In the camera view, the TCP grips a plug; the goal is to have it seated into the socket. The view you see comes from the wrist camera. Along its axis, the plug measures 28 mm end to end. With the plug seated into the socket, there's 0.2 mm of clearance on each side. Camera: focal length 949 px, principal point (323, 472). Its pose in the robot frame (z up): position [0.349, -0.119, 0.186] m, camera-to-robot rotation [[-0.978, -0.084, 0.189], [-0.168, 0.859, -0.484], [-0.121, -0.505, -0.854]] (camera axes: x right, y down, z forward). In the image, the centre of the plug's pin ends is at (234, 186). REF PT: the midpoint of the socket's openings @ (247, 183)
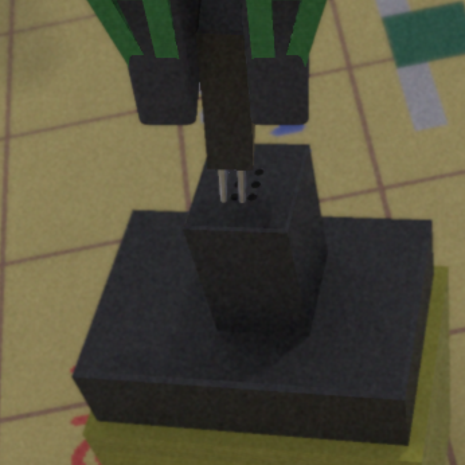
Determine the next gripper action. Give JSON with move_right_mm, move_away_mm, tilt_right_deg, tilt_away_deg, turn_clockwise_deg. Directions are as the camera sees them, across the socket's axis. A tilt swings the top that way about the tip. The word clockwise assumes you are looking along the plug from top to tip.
{"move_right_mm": 1.9, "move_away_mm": 3.1, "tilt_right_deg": -9, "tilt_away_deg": 4, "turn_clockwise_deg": 9}
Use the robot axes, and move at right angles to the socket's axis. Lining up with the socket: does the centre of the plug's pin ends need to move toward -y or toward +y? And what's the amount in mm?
-y, 3.6 mm
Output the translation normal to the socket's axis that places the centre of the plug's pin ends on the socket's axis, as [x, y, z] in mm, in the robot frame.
[-0.6, -3.6, 0.0]
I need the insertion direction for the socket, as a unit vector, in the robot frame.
[0.00, 0.00, -1.00]
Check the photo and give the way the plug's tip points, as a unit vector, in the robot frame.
[0.17, -0.01, -0.99]
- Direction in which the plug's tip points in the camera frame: [-0.04, 0.47, 0.88]
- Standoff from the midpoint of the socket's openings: 2.8 mm
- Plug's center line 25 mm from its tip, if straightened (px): (191, 25)
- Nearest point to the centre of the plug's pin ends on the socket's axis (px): (243, 168)
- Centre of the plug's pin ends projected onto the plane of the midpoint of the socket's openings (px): (237, 201)
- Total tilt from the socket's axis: 9.8 degrees
